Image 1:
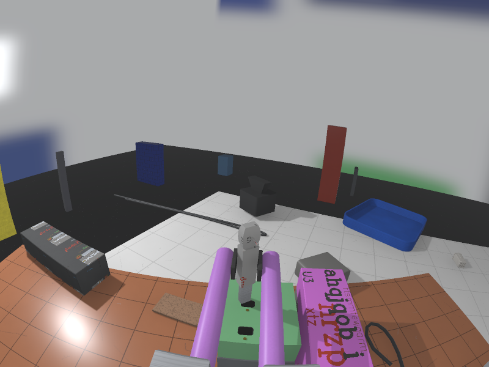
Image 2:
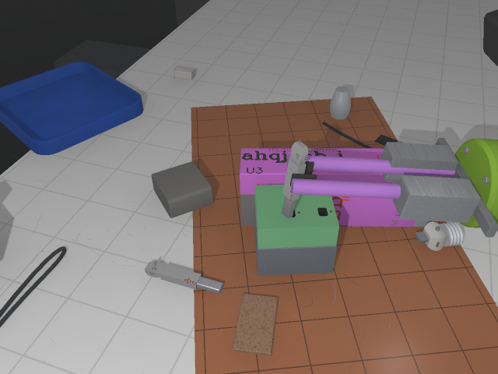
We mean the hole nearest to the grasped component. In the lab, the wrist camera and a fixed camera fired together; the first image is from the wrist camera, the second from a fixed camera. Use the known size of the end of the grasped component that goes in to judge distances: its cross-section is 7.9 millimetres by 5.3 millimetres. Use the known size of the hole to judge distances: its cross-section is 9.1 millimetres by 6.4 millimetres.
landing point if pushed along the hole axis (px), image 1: [244, 300]
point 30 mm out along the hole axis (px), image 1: [251, 270]
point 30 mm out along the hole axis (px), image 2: [292, 181]
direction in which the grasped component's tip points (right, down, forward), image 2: [-0.10, 0.76, 0.64]
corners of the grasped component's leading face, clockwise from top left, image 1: [237, 298], [247, 295], [251, 300], [241, 304]
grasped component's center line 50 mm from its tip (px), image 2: [297, 161]
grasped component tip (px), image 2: [286, 214]

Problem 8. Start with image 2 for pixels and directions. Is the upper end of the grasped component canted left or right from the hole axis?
right

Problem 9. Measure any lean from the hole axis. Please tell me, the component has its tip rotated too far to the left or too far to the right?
Too far to the left.
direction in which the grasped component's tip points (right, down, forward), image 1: [-0.05, 0.91, 0.41]

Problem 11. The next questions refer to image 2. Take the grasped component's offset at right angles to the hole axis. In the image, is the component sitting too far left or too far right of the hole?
Left

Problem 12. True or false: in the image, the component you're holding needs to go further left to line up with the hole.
False

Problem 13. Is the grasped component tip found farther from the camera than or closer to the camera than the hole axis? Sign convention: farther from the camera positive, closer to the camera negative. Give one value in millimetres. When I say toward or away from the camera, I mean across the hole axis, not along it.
-3
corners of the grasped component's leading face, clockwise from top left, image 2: [280, 212], [286, 210], [293, 216], [287, 219]
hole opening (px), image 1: [247, 303]
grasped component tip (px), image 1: [244, 299]
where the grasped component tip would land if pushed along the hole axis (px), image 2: [286, 215]
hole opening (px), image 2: [290, 212]

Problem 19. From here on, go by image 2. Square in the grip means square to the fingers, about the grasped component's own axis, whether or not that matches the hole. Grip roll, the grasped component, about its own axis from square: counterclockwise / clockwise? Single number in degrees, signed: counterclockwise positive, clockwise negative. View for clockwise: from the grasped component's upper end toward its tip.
31.8

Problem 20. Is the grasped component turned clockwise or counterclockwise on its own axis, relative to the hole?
counterclockwise

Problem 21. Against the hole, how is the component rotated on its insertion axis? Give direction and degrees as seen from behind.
Anticlockwise 31.8°
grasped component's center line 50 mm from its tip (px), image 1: [248, 245]
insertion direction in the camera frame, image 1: [-0.06, 0.95, 0.31]
